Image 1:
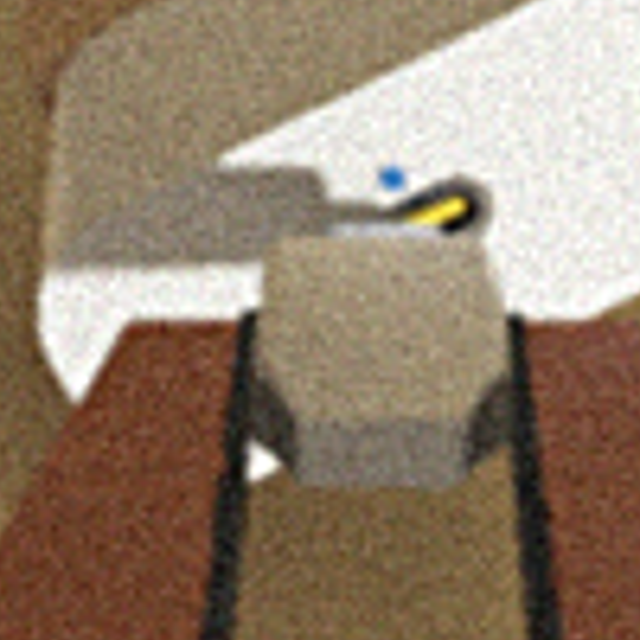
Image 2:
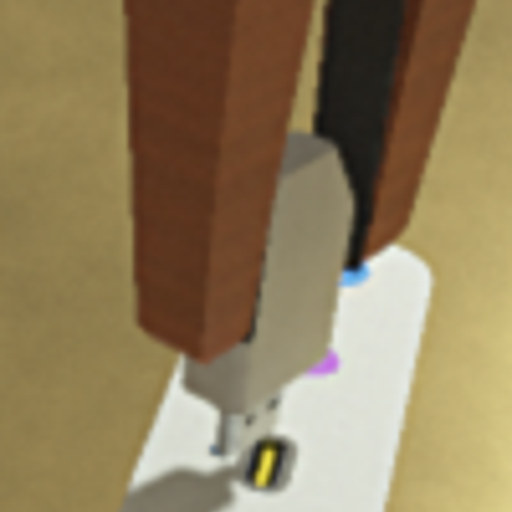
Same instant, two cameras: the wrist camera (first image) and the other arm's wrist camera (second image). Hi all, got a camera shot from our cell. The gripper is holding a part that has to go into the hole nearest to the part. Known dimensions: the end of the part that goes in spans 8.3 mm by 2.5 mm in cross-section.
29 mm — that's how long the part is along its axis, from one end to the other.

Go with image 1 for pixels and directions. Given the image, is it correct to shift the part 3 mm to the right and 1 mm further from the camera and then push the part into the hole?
No. Tilt the part's rear end 5° to the right, pivoting on its leading end. Roll it 26° anticlockwise, as seen from its rear end. Then make that move, and push it straight in.
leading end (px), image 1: [381, 239]
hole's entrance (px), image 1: [420, 228]
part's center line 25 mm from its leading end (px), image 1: [380, 418]
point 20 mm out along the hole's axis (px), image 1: [454, 360]
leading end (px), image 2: [246, 436]
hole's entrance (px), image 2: [265, 461]
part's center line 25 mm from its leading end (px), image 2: [280, 197]
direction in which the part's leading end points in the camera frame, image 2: [-0.05, 0.85, 0.53]
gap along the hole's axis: 3 mm
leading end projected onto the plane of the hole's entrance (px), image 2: [239, 469]
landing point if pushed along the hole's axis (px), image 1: [376, 218]
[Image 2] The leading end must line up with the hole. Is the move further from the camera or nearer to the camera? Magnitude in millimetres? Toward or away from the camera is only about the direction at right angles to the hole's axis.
further, 2 mm
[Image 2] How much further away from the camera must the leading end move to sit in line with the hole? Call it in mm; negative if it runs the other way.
2
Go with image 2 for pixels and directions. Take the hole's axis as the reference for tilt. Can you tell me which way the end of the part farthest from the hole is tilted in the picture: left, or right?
Left
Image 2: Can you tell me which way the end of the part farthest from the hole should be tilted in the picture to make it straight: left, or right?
Right
